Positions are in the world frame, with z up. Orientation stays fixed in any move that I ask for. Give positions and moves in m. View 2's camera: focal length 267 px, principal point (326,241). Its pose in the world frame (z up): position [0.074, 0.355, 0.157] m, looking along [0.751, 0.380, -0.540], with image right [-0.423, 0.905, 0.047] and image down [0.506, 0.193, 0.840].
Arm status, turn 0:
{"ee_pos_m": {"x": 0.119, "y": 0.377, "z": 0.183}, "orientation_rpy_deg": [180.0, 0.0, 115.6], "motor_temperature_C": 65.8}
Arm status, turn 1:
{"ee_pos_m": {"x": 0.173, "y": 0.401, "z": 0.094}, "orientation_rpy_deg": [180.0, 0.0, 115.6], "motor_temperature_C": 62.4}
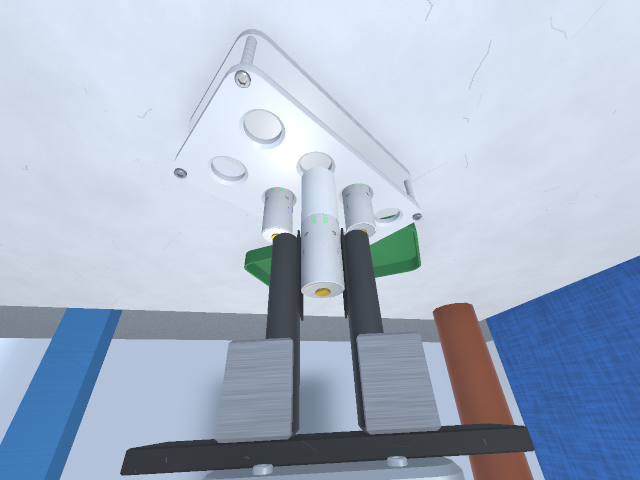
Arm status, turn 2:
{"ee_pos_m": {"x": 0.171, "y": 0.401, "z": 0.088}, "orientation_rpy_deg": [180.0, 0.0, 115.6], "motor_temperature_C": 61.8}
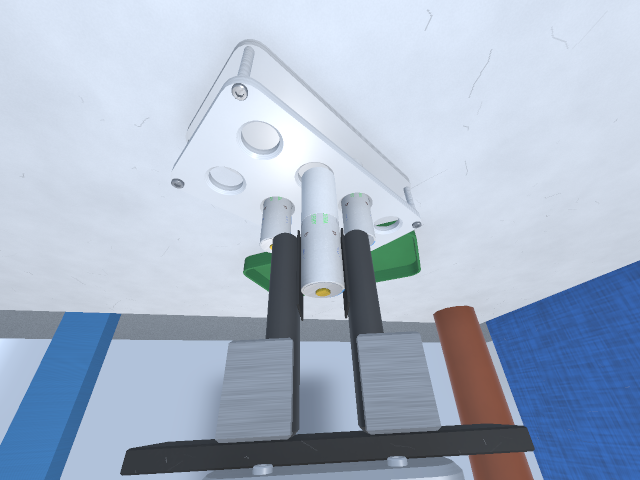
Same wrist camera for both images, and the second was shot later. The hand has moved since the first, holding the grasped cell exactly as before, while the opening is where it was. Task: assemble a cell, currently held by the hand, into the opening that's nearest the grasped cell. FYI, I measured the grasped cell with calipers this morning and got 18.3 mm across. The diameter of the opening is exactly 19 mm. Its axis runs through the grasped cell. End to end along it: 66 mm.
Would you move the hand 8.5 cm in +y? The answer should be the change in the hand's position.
{"x": 0.000, "y": 0.085, "z": 0.000}

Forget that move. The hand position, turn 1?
{"x": 0.173, "y": 0.401, "z": 0.094}

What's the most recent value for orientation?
[180.0, 0.0, 115.6]

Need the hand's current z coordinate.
0.088

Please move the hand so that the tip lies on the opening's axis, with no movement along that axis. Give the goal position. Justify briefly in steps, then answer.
Now at {"x": 0.171, "y": 0.401, "z": 0.088}
Move by {"x": 0.006, "y": 0.000, "z": 0.000}
x: 0.171 + 0.006 = 0.177
y: 0.401 + 0.000 = 0.401
z: 0.088 + 0.000 = 0.088
Final answer: {"x": 0.177, "y": 0.401, "z": 0.088}
